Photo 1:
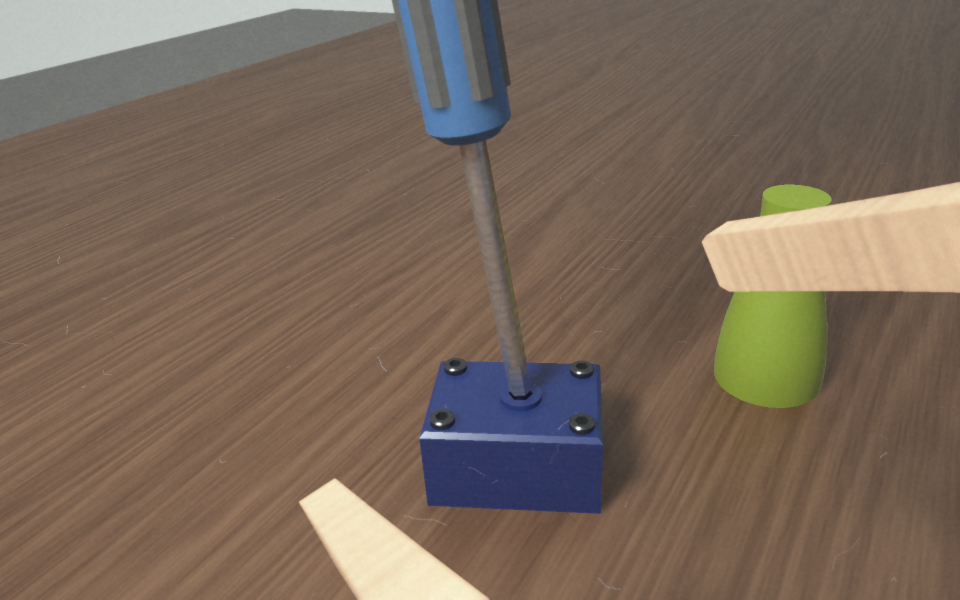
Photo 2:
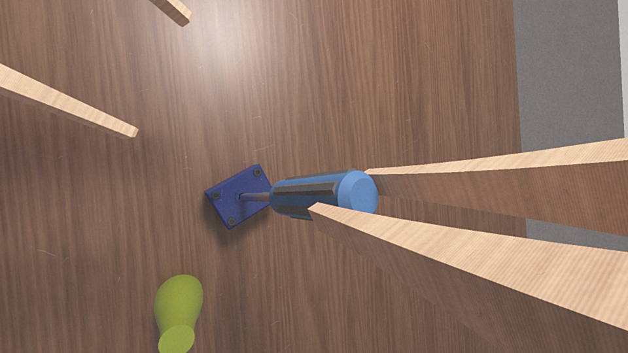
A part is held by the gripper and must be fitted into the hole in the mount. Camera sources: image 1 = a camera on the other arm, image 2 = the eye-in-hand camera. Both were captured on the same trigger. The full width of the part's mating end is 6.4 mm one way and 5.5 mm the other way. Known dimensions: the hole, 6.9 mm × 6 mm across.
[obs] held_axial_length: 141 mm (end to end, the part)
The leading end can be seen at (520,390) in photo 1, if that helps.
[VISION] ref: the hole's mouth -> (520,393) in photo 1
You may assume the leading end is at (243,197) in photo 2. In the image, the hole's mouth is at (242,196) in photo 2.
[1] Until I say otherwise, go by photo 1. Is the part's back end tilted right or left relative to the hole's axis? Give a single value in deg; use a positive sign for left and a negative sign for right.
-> 7
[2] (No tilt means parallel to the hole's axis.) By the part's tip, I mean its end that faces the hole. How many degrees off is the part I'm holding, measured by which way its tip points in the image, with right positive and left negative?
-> 7°
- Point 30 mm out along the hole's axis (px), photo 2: (250,199)
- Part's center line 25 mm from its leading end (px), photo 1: (506,314)
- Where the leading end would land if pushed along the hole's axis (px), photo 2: (243,197)
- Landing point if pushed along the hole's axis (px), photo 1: (520,392)
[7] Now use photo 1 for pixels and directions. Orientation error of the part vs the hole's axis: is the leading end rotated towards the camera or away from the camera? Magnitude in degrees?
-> 1° towards
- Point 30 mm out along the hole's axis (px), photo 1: (517,300)
